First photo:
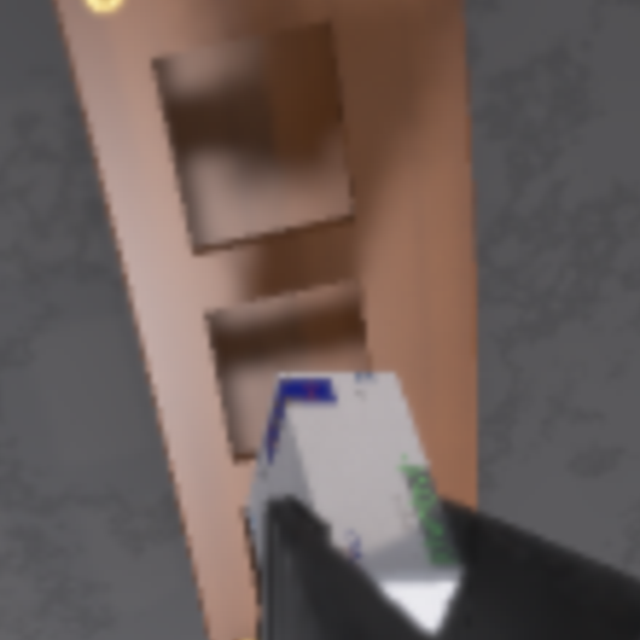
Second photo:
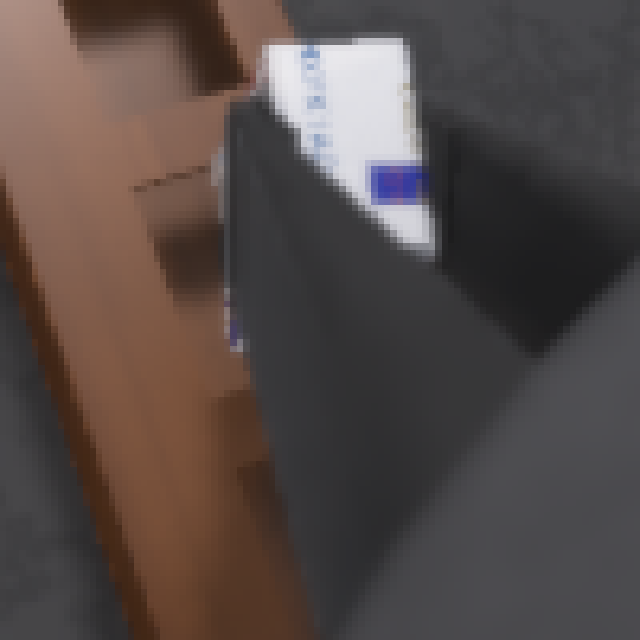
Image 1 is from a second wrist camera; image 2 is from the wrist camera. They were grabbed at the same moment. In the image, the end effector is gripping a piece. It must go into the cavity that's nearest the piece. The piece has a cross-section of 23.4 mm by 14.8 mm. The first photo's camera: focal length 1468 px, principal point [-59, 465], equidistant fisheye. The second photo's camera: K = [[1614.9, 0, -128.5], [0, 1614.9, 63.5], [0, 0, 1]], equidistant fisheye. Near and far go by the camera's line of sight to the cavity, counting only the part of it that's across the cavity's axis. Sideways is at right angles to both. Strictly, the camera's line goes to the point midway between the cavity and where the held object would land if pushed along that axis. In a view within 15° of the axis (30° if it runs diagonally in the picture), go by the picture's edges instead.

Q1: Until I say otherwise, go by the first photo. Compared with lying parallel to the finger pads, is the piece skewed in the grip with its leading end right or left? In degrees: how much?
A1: 2° left

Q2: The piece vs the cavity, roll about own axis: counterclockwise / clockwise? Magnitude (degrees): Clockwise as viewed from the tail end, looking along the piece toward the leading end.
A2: 16° clockwise

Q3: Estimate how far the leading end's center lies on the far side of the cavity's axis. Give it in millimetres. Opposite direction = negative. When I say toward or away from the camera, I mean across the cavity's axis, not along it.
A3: -4.1
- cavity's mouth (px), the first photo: [294, 376]
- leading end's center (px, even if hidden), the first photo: [316, 435]
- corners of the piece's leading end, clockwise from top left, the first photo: [282, 372], [383, 372], [347, 492], [253, 494]
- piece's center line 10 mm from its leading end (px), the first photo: [333, 494]
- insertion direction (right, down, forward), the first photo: [-0.03, -0.72, 0.69]
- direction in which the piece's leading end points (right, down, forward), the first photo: [-0.03, -0.72, 0.69]
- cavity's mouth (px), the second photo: [245, 268]
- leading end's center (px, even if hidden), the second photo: [281, 257]
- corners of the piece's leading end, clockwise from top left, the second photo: [221, 173], [324, 171], [343, 342], [236, 346]
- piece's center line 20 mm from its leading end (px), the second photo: [322, 192]
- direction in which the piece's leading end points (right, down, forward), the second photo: [0.01, 0.45, 0.89]
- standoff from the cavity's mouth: 15.2 mm
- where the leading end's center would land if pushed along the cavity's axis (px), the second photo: [255, 298]
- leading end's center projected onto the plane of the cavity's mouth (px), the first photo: [292, 354]

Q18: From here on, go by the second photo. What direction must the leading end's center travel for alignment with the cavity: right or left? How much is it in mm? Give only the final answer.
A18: 1.0 mm left

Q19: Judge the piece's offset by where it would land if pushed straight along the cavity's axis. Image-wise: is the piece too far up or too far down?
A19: Too far down

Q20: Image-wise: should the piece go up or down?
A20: Up
